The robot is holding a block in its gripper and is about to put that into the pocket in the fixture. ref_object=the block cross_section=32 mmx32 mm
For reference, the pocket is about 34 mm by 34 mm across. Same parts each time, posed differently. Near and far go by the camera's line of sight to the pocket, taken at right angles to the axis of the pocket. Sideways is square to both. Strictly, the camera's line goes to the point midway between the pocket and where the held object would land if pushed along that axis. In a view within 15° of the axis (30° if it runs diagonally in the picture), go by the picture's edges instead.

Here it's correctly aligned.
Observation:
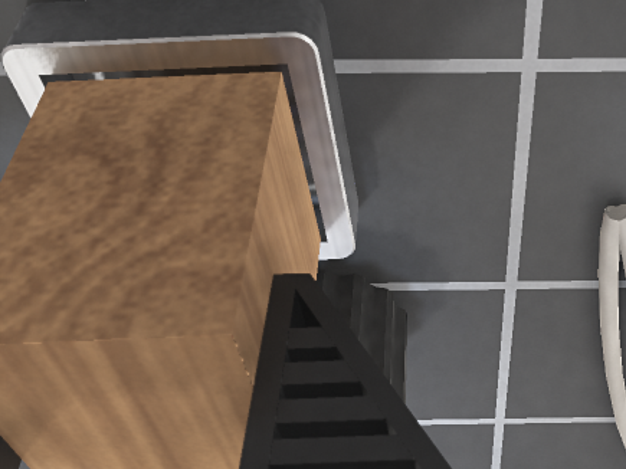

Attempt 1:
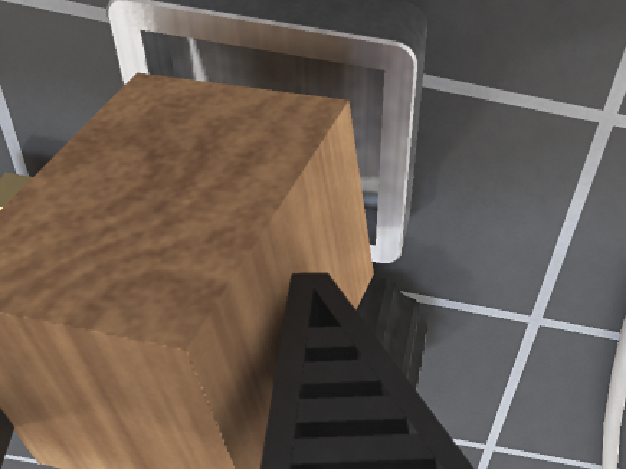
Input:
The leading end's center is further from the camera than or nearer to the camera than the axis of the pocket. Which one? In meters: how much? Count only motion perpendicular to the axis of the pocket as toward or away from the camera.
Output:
further, 0.002 m

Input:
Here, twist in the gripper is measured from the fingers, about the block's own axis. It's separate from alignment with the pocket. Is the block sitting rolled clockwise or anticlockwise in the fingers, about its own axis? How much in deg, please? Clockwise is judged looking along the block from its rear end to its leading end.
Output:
clockwise, 1°

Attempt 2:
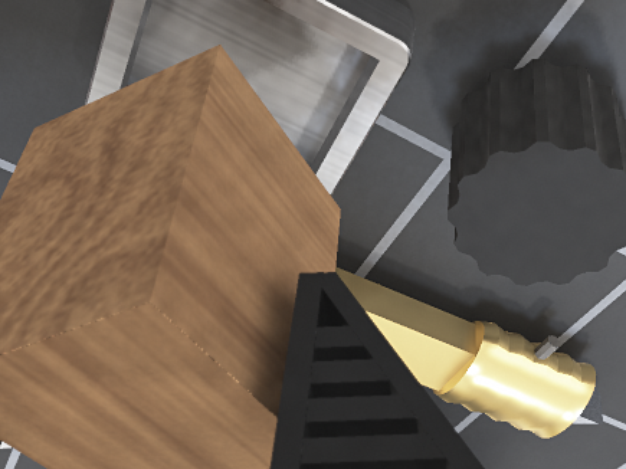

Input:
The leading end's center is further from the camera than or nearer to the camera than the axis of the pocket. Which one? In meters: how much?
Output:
further, 0.005 m

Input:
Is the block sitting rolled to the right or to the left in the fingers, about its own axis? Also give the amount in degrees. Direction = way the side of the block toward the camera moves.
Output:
left, 21°

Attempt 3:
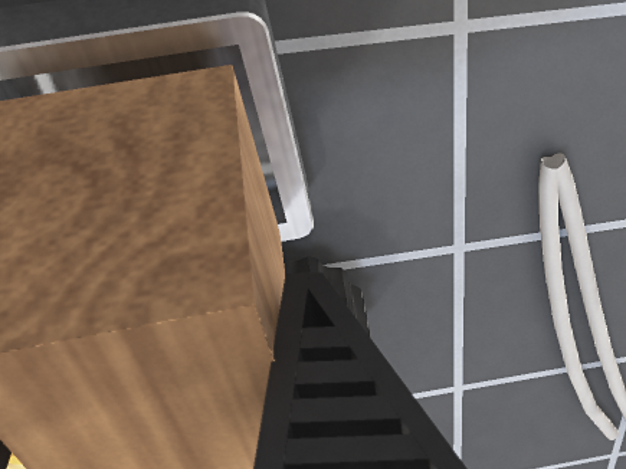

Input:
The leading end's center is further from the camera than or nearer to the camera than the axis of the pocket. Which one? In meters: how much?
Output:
0.000 m

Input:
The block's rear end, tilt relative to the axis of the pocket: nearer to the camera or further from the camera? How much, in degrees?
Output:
nearer, 1°

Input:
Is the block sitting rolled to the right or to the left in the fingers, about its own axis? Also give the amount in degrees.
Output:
0°

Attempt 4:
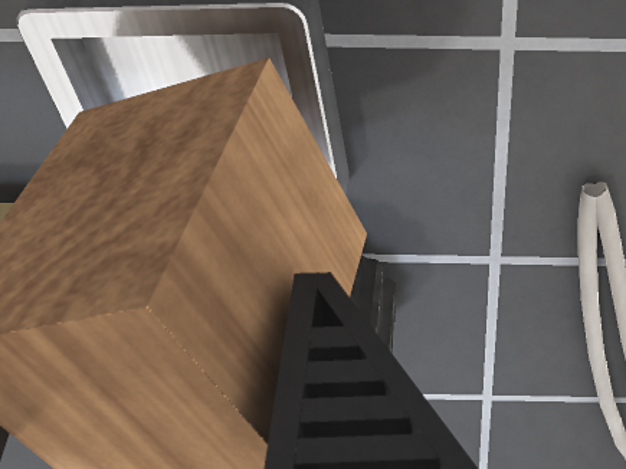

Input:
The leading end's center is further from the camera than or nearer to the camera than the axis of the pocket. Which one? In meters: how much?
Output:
nearer, 0.004 m

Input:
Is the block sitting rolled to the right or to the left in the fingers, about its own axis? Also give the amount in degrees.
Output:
left, 17°

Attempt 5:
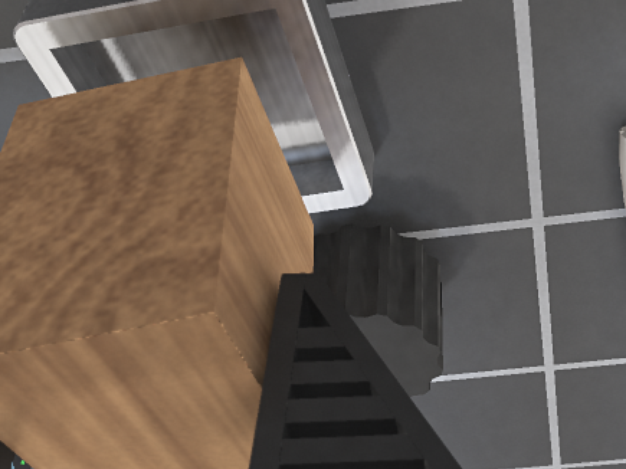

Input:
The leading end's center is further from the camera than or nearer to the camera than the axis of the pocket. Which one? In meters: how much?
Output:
further, 0.002 m

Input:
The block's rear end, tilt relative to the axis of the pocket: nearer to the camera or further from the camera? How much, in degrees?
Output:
nearer, 3°

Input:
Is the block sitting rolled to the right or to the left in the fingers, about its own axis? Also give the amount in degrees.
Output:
left, 8°

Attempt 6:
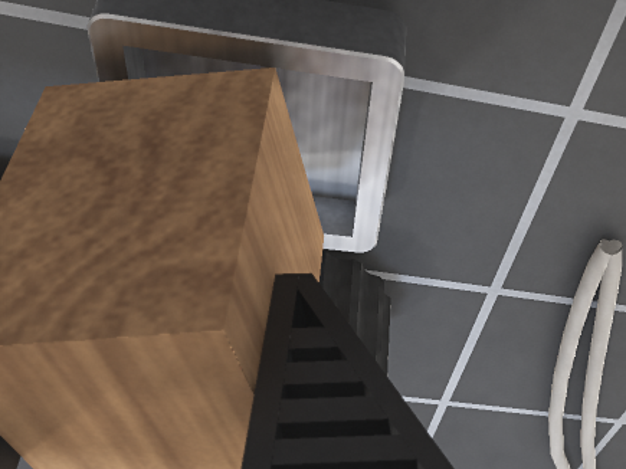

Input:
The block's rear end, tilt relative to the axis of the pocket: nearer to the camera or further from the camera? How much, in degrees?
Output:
nearer, 4°

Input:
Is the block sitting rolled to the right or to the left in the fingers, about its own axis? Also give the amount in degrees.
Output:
left, 2°

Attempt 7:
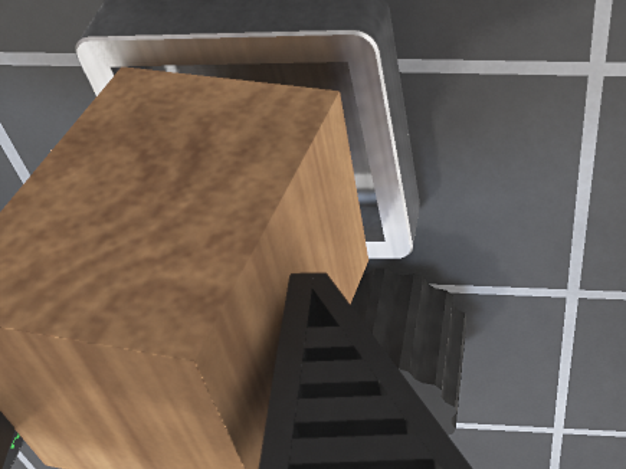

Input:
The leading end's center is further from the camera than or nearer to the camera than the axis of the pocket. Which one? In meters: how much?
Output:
0.000 m

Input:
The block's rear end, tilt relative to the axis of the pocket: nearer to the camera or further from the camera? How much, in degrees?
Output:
further, 4°

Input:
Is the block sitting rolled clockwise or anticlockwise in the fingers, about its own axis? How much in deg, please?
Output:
0°
